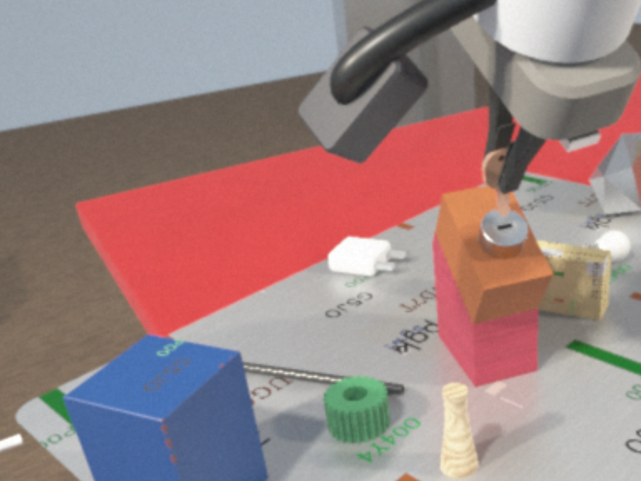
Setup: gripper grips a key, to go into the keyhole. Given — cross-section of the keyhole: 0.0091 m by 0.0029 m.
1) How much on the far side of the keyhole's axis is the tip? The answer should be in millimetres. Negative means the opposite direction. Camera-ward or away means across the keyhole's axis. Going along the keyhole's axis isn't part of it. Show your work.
Tip at (504, 215), keyhole at (504, 226)
Gap along the axis ≈ 5.1 mm
Pushed straight in, it lands at (502, 220)
Its miss has a component of 5.0 px further from the camera
Scale that way ≈ 1.39 px/mm
Offset = 5.0 / 1.39 = 3.6 mm
Final answer: 3.6

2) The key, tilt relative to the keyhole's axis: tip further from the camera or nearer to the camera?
nearer

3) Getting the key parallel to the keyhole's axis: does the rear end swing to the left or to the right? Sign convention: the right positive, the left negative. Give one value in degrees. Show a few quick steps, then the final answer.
Tip at (504, 215)
30 mm back along its center line: (501, 166)
If it were straight, that would be at (516, 178)
The difference has a component of 18.7 px to the left
At about 1.92 px/mm, that's 18.7 / 1.92 = 9.7 mm
Its rear end leans asin(9.7 / 30) = 19° that way, so its tip points to the right
Final answer: 19

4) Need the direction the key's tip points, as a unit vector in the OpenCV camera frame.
[0.13, 0.78, 0.61]
